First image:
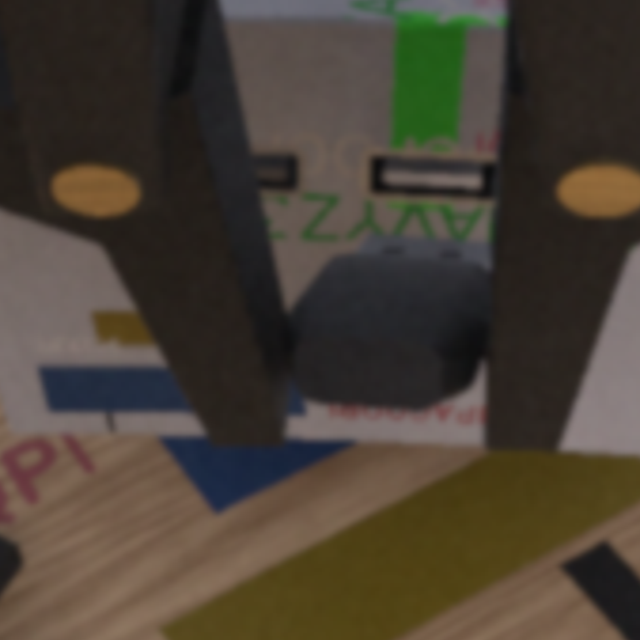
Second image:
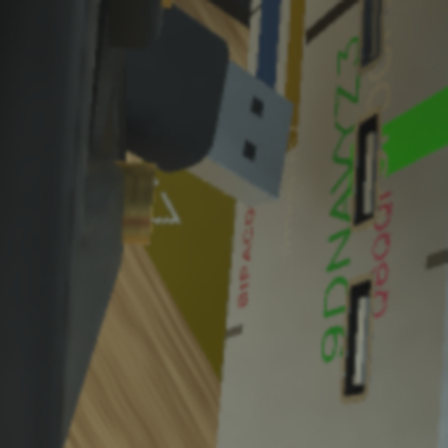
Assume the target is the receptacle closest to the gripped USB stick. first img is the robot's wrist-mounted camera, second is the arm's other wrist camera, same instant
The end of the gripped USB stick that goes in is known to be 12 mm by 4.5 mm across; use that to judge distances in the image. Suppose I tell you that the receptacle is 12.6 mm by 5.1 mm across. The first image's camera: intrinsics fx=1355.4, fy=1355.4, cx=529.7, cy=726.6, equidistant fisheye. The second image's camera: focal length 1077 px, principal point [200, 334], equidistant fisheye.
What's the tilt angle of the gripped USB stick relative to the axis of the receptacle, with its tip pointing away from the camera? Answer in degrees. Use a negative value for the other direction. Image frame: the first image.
25

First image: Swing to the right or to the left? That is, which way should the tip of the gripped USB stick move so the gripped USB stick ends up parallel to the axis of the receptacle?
Left

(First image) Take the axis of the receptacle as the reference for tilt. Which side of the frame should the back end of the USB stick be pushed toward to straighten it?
Right

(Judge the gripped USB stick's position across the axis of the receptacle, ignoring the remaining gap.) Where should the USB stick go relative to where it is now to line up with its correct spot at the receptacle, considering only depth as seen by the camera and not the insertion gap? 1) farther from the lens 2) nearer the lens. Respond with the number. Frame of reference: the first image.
2

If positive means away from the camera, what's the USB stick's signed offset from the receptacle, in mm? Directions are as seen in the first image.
+1 mm
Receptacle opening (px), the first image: [432, 177]
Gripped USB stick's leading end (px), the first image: [430, 259]
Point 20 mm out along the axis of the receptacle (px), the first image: [424, 314]
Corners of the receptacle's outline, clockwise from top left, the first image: [369, 154], [498, 161], [494, 200], [368, 194]
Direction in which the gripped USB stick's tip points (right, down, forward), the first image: [0.09, -0.58, 0.81]
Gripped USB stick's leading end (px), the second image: [272, 155]
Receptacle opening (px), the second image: [366, 169]
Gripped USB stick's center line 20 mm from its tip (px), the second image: [141, 71]
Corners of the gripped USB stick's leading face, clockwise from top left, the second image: [264, 112], [295, 103], [279, 201], [248, 207]
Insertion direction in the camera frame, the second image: [0.94, 0.14, 0.32]
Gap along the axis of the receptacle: 11 mm
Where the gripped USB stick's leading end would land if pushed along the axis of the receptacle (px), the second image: [361, 174]
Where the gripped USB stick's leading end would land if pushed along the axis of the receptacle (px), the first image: [435, 187]
